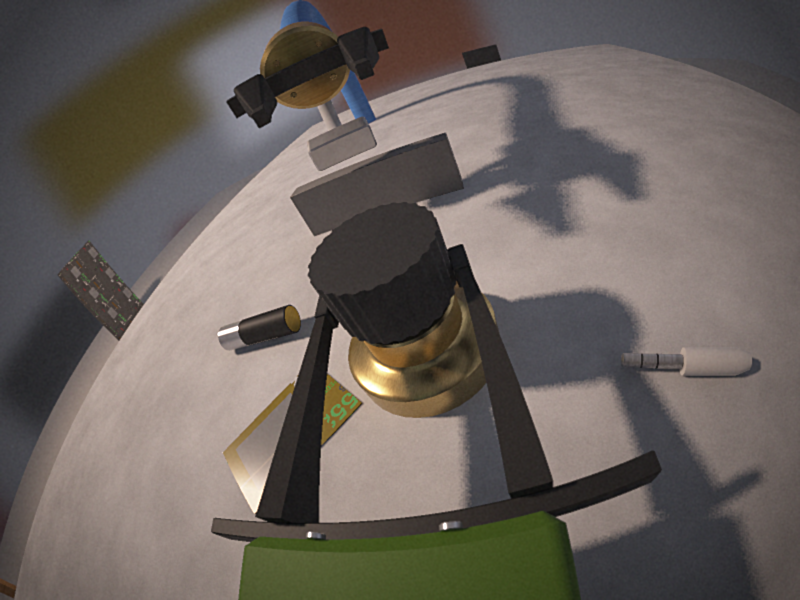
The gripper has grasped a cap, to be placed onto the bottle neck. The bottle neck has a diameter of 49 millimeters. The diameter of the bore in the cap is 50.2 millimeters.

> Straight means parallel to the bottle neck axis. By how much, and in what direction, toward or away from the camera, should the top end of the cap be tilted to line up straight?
3.1° away from the camera
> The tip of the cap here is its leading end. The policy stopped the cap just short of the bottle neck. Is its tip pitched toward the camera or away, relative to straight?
Its tip is pitched away from the camera.
